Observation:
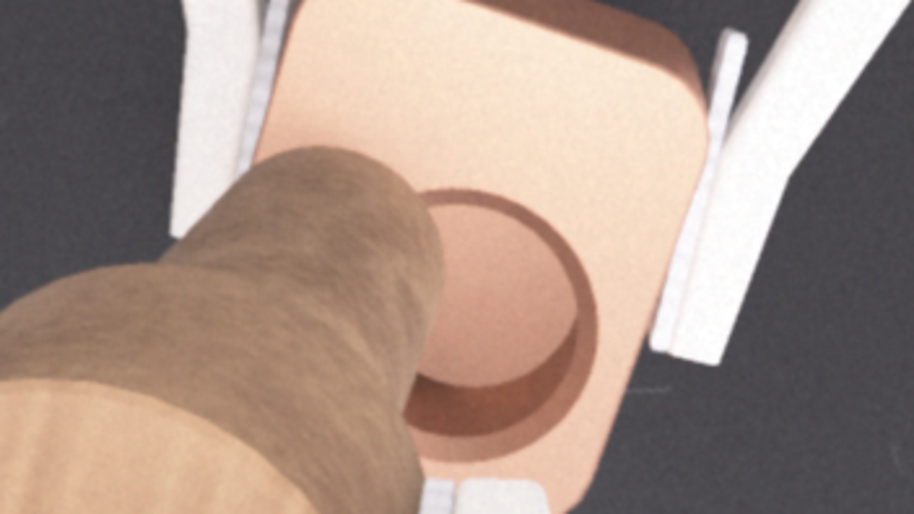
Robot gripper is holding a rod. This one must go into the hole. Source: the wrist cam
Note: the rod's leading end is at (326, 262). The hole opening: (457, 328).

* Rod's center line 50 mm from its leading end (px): (231, 418)
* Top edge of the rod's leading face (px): (323, 164)
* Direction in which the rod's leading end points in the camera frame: [0.04, -0.34, 0.94]
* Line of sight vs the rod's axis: 14.9°
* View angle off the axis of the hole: 15.0°
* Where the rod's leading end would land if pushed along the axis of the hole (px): (330, 256)
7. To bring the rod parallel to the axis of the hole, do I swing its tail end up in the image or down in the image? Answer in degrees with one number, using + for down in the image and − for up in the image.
0.0
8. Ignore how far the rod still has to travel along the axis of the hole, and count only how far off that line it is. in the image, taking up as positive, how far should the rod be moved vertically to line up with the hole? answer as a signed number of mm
-6.8 mm
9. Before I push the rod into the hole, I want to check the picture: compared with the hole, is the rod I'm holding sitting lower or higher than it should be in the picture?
higher
